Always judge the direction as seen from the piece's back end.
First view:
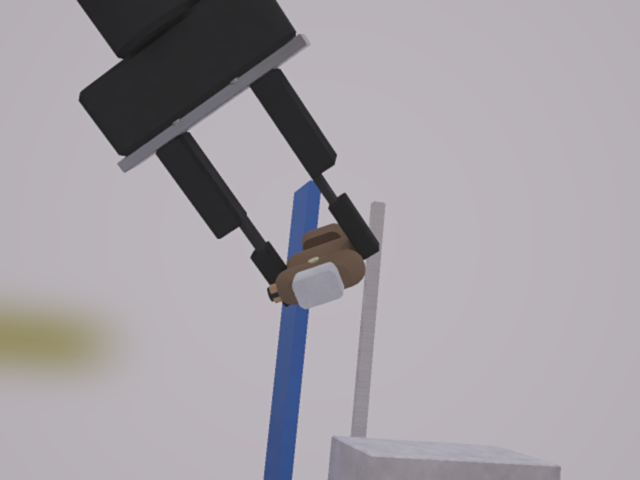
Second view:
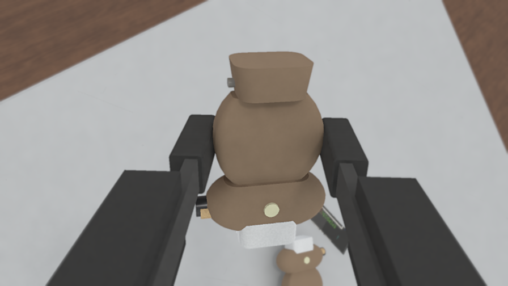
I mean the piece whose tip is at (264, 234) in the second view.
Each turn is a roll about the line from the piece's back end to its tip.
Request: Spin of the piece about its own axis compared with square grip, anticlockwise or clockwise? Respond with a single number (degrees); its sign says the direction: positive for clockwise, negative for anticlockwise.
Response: -13
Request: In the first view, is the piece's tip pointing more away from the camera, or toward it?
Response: Toward
